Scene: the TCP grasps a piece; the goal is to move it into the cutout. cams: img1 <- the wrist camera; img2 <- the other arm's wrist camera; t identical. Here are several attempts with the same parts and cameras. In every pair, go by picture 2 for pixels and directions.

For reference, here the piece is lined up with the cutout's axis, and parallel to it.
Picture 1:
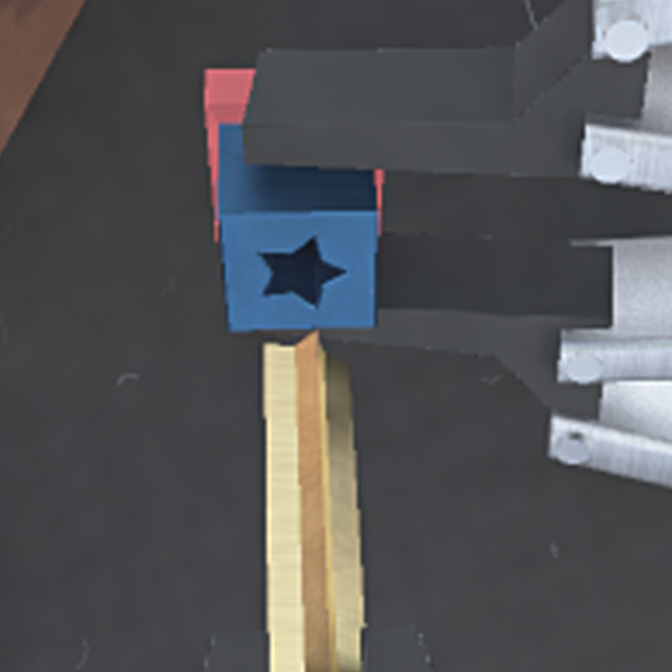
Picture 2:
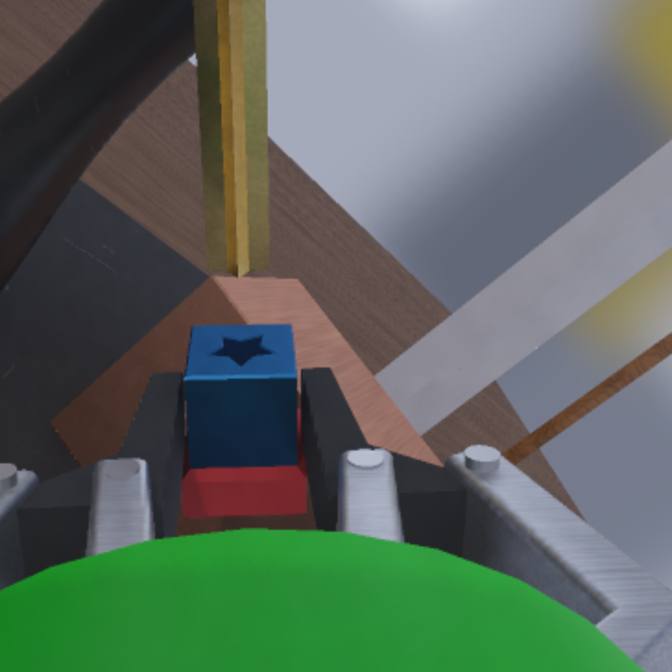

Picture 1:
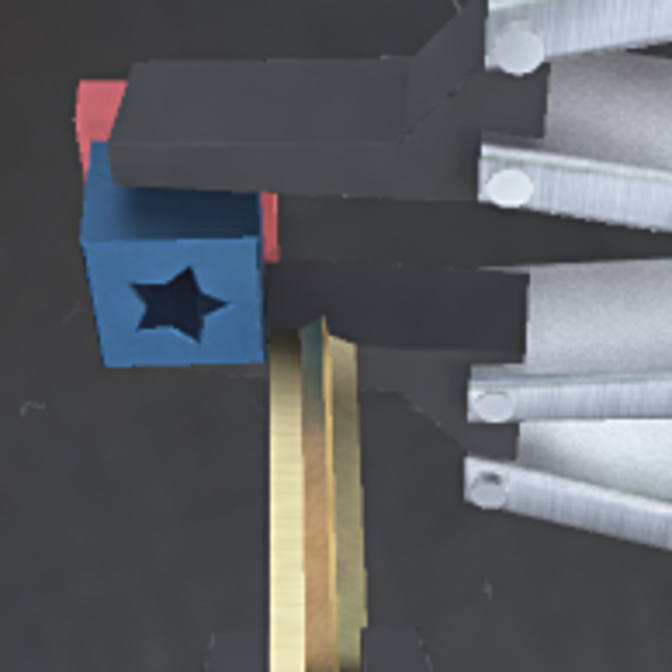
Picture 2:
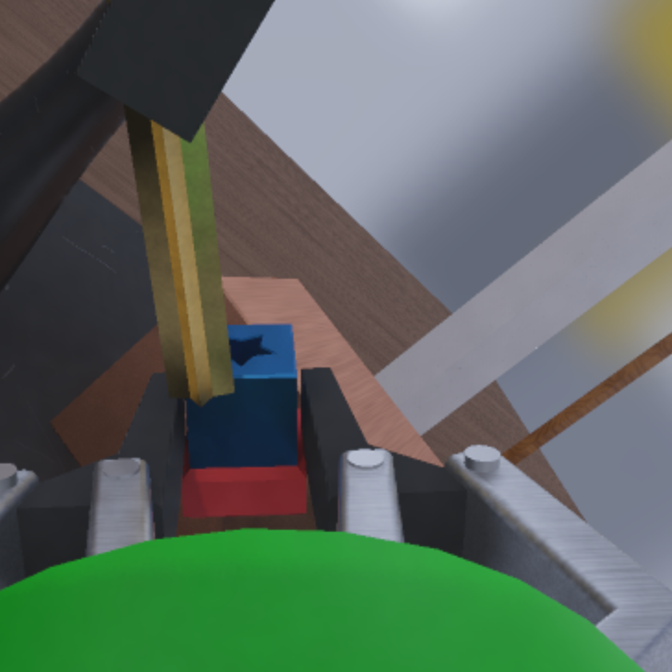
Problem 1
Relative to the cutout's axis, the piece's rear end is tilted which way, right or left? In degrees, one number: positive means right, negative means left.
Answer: -4

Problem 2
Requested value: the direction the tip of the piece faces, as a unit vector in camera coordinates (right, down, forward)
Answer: [0.06, 0.89, 0.46]

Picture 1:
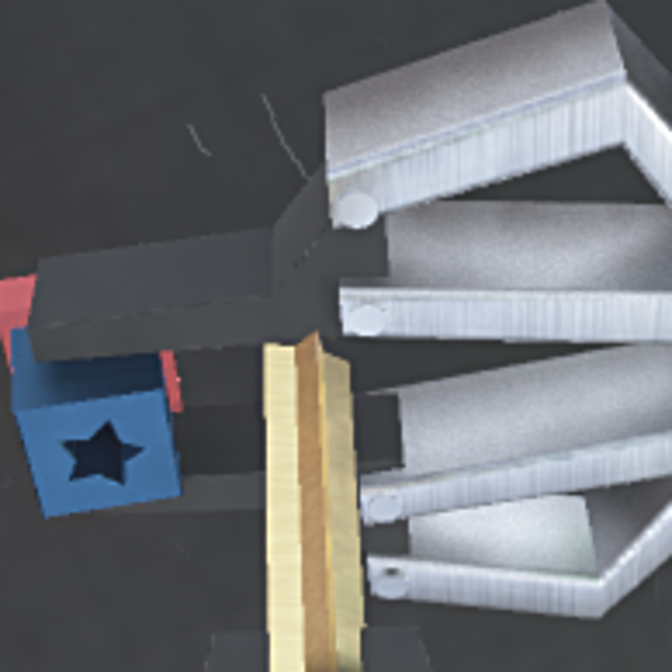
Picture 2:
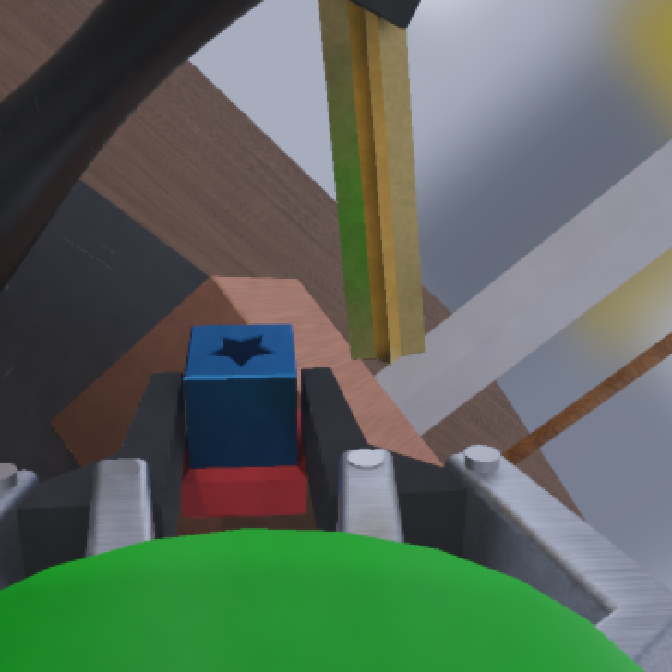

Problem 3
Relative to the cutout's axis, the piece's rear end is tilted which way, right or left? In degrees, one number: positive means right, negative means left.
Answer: -6

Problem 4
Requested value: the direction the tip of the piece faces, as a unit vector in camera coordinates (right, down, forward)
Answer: [0.11, 0.93, 0.34]

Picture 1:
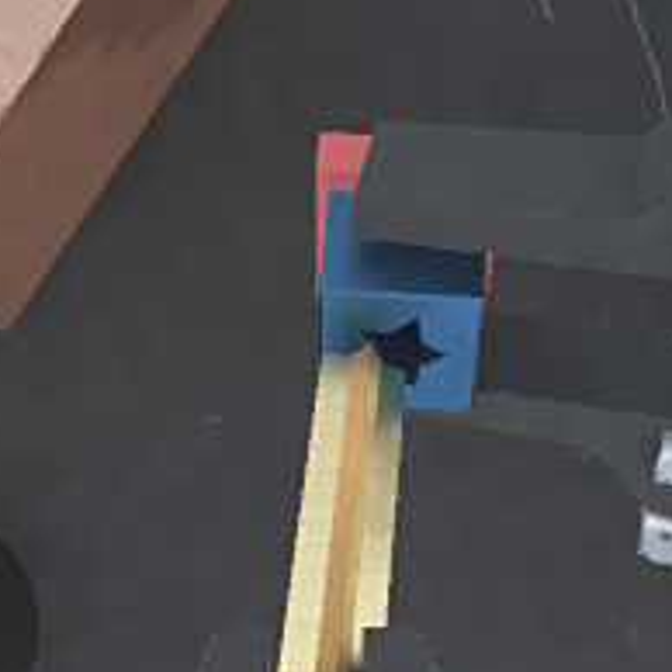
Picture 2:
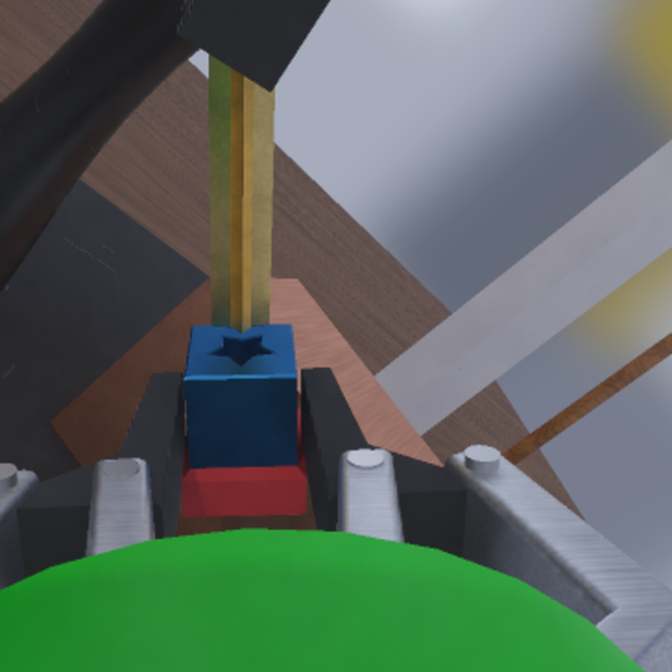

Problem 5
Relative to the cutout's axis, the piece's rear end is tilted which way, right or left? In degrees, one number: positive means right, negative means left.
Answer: 2

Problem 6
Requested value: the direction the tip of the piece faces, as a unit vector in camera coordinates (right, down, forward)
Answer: [-0.03, 0.90, 0.44]

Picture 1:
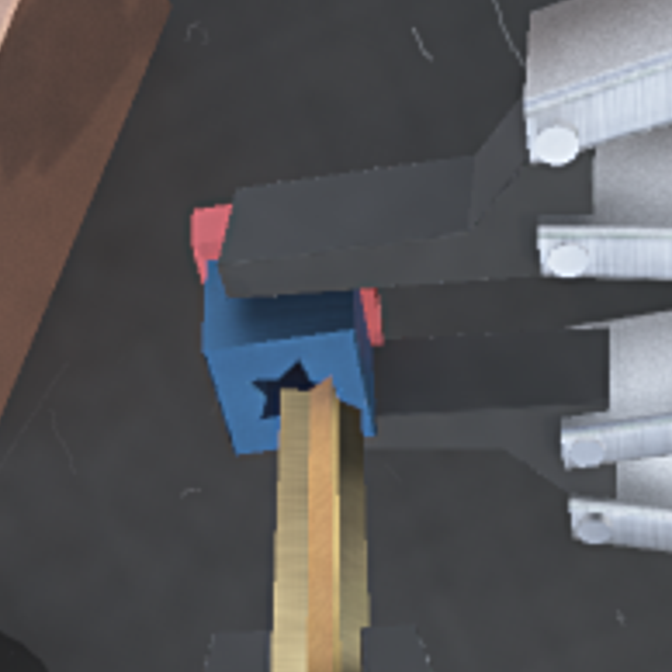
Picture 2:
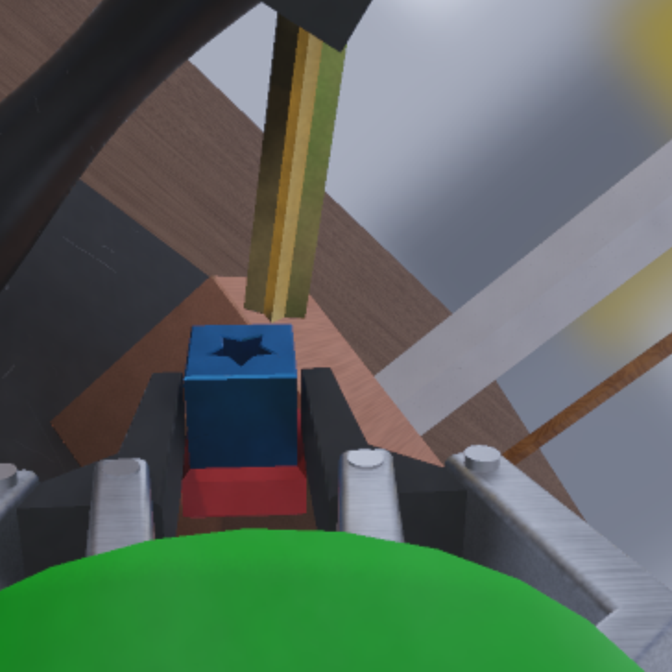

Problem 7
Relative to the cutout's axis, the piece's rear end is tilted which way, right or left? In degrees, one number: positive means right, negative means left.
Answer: 7

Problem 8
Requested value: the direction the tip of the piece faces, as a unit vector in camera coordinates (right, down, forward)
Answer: [-0.13, 0.88, 0.46]

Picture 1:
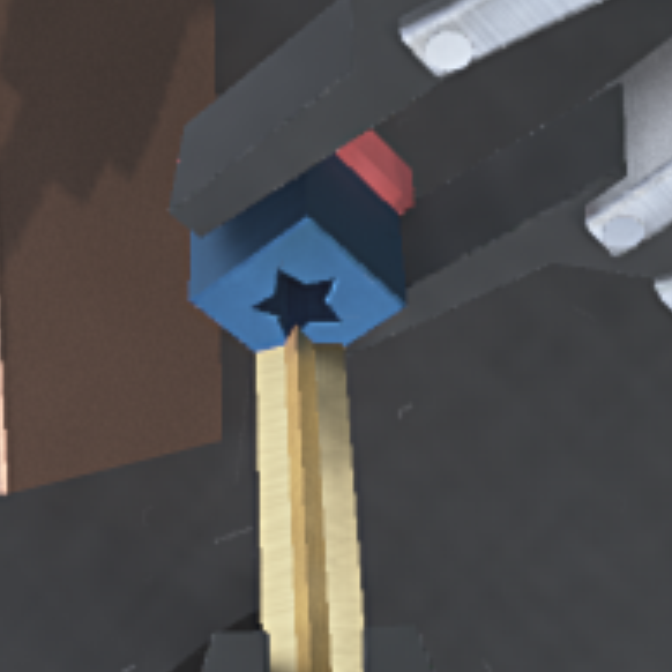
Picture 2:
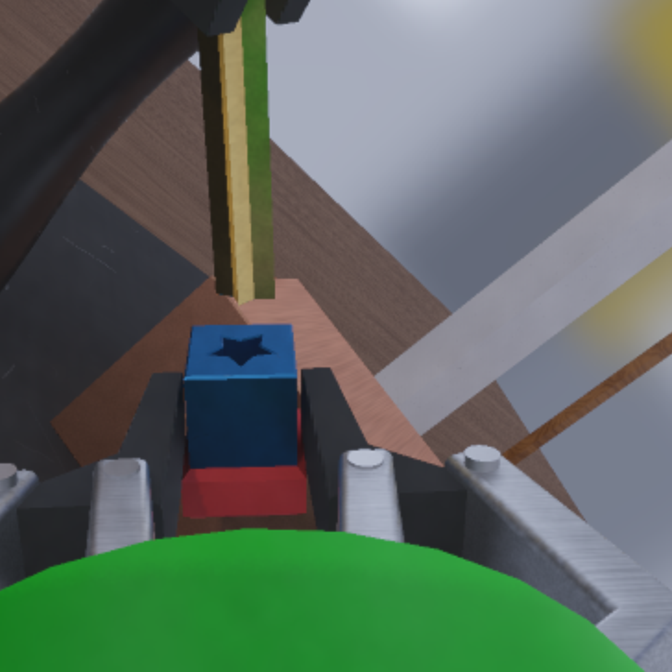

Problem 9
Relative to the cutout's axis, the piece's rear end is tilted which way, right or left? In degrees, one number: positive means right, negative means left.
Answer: -1

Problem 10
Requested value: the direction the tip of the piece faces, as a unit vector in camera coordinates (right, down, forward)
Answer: [0.02, 0.89, 0.46]
